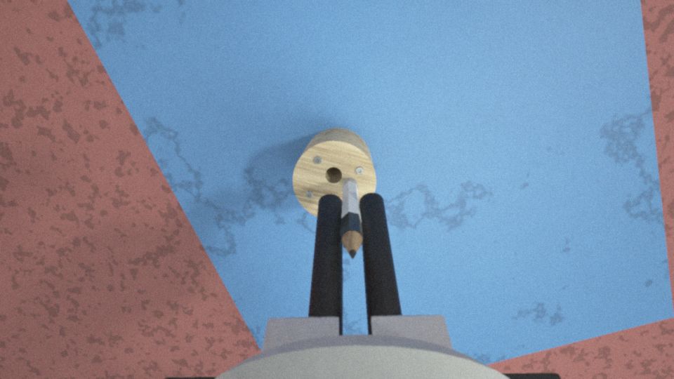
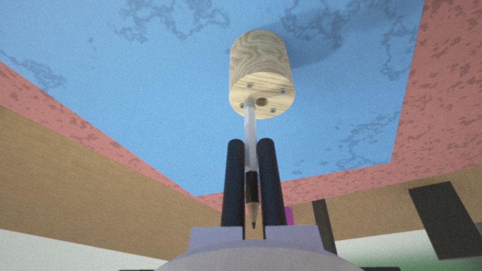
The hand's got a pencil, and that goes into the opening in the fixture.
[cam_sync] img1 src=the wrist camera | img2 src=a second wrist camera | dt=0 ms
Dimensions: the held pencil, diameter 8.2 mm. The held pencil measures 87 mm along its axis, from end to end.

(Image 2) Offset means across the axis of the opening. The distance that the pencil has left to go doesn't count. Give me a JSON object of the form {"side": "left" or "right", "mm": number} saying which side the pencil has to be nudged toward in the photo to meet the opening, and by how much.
{"side": "right", "mm": 9.0}
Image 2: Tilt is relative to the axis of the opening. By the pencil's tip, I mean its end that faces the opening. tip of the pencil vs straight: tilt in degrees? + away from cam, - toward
-2°
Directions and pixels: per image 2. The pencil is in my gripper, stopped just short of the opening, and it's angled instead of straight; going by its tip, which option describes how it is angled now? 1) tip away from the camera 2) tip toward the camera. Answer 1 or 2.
2
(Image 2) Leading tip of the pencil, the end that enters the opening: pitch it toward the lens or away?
Away
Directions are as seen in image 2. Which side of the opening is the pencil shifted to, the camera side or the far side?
The camera side, 5.0 mm.
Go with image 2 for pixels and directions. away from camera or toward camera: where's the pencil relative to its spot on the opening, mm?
toward camera, 5.0 mm
